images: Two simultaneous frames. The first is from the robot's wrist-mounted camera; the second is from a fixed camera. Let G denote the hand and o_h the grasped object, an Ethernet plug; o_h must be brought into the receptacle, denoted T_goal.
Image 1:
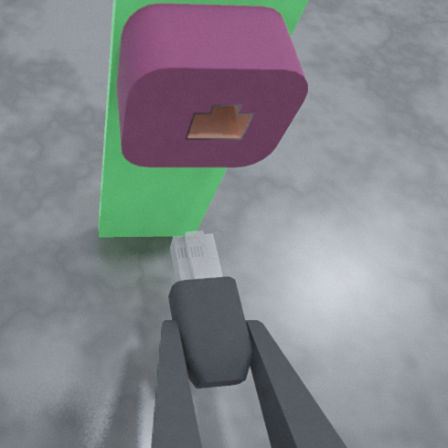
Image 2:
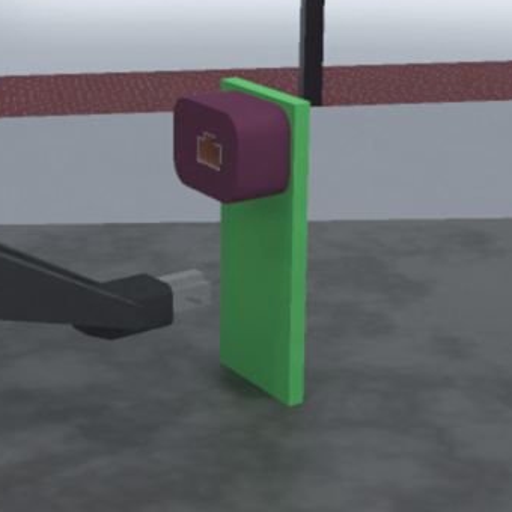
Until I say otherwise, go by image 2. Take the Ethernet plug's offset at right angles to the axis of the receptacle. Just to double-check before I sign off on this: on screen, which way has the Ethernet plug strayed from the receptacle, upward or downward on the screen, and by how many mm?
Downward, 38.8 mm

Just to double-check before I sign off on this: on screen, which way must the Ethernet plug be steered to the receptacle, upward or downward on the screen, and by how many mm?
Upward, 38.8 mm

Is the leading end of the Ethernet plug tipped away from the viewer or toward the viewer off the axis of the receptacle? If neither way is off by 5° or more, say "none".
none

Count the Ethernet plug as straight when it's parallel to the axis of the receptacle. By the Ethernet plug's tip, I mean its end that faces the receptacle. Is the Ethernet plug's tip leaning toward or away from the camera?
It's leaning away from the camera.

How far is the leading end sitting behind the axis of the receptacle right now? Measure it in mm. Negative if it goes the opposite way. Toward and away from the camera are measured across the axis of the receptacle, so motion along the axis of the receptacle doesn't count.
12.2

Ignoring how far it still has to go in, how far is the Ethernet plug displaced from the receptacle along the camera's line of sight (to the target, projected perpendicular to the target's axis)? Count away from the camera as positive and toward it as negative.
+12.2 mm
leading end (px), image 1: (190, 240)
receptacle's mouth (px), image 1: (218, 126)
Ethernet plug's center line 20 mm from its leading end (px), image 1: (203, 303)
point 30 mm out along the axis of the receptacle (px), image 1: (246, 252)
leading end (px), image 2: (200, 288)
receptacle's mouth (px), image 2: (208, 153)
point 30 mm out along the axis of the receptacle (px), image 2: (119, 168)
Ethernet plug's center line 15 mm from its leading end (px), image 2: (158, 298)
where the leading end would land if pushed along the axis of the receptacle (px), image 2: (213, 285)
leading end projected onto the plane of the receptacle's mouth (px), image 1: (188, 226)

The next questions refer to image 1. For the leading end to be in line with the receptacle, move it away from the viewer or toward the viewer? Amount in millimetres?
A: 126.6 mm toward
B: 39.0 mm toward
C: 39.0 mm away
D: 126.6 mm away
B

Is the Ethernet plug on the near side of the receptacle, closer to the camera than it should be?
No
